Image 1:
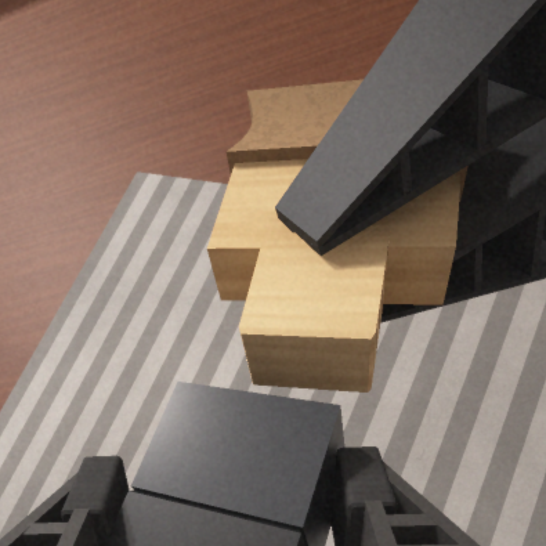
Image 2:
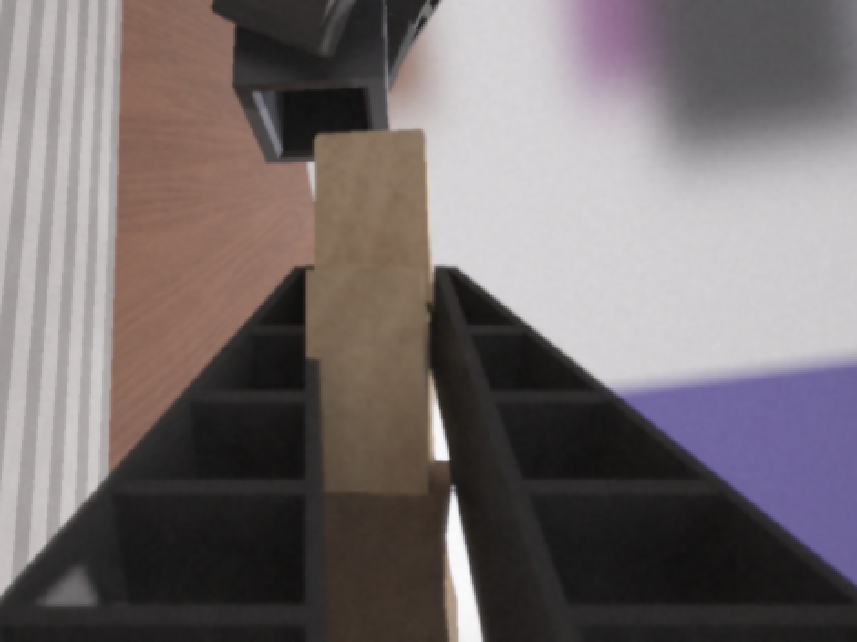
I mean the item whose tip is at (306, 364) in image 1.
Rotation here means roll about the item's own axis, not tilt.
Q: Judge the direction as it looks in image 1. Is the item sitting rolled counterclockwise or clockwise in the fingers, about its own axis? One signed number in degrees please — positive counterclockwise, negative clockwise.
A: -10

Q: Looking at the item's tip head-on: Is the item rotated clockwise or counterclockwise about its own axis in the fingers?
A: Clockwise

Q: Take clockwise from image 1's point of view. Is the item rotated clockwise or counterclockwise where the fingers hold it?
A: Clockwise
